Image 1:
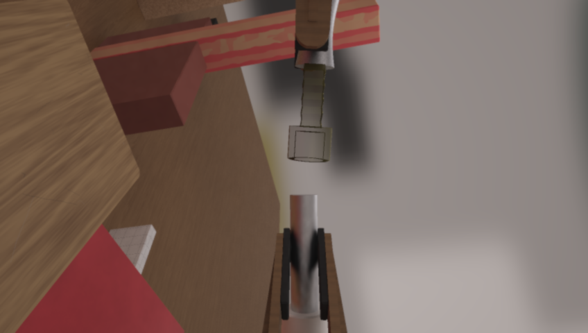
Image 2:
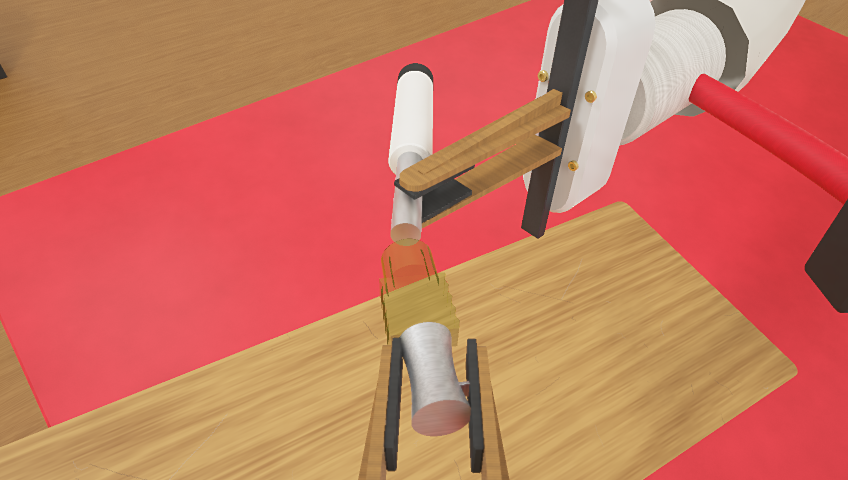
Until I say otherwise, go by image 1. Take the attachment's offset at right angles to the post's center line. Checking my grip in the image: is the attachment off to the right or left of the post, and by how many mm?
Right, 2 mm
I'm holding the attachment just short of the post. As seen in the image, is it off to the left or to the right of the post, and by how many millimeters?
To the right, 2 mm
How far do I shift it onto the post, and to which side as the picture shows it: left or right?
2 mm to the left
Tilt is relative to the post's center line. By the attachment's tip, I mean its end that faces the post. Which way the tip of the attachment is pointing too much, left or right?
It points too much to the left.
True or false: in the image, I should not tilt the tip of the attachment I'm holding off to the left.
True
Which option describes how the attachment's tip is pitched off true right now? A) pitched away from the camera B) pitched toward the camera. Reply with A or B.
A
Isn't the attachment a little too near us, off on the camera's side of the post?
Yes
